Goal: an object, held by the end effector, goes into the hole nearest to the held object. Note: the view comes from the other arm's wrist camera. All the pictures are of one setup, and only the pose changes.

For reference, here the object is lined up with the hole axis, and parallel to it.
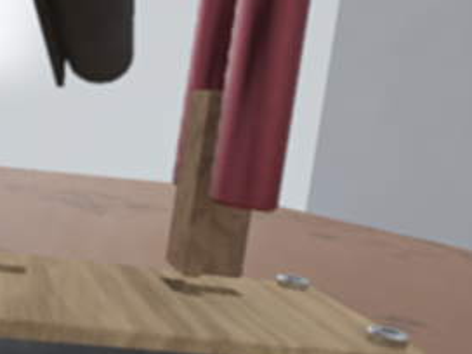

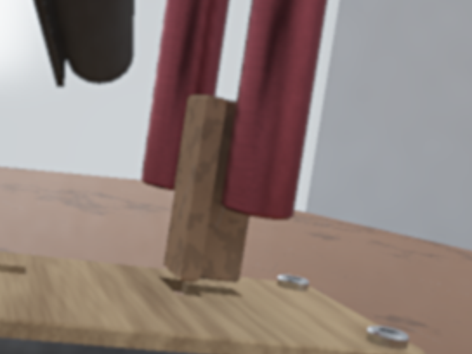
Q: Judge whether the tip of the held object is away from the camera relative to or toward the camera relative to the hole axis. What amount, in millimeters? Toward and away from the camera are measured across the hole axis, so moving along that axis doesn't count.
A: Toward, 0.1 mm

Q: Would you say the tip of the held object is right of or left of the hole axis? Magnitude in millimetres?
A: Left, 0.3 mm

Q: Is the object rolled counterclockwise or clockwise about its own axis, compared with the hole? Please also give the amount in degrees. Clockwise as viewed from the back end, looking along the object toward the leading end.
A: 0°

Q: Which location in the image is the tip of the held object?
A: [203, 277]

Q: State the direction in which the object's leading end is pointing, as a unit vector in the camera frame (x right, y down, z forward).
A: [-0.15, 0.99, 0.05]

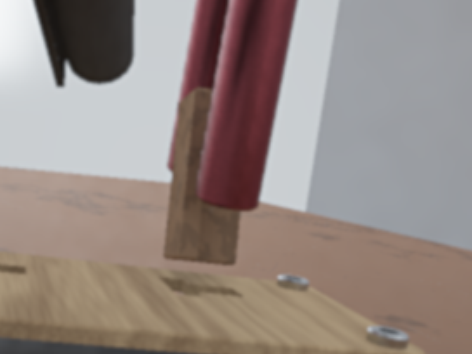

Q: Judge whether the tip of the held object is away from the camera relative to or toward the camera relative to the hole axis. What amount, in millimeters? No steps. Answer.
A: Away, 7.7 mm

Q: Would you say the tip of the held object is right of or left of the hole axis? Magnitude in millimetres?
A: Left, 1.0 mm

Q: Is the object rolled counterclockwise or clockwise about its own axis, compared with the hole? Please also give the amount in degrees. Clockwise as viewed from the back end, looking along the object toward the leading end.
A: Clockwise, 2°

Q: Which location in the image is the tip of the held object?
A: [201, 262]

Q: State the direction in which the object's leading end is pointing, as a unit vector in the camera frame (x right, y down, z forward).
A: [-0.11, 0.98, -0.14]
